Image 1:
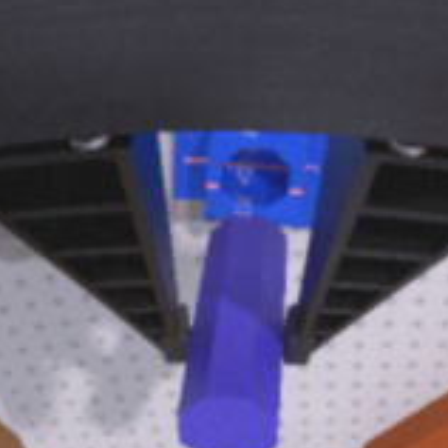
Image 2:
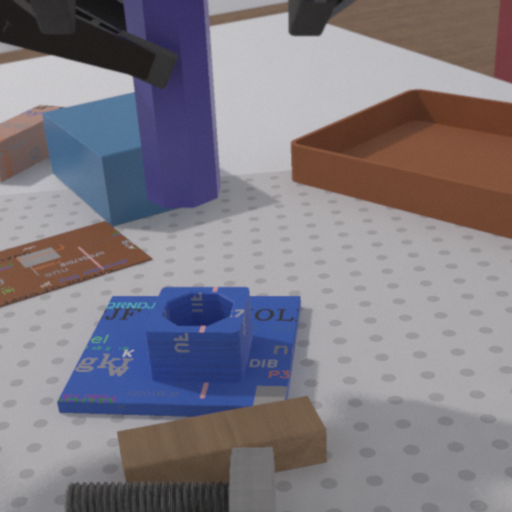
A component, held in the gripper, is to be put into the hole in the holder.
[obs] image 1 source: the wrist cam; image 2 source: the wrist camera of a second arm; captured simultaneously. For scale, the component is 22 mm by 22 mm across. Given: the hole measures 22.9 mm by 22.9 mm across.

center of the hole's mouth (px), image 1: (255, 179)
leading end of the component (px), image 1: (248, 246)
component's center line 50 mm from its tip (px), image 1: (234, 366)
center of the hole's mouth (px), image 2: (198, 308)
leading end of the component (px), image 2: (184, 192)
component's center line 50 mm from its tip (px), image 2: (168, 28)
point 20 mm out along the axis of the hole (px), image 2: (192, 255)
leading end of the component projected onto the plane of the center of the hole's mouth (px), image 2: (196, 311)
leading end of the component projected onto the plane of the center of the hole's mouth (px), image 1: (249, 178)
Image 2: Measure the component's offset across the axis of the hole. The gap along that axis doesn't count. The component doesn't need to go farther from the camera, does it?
Yes, it does.
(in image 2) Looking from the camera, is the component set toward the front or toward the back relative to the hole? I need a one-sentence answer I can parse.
It is set toward the front.
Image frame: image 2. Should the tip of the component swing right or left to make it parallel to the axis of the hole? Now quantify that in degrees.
0°
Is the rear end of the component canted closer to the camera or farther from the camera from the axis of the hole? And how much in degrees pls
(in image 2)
closer, 3°
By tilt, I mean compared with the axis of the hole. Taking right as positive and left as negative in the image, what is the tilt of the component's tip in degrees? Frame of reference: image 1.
3°
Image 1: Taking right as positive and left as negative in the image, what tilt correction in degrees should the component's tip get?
-3°
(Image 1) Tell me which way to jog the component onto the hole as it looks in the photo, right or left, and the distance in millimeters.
Right, 1.9 millimeters
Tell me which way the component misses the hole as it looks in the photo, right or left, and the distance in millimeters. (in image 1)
Left, 1.9 millimeters
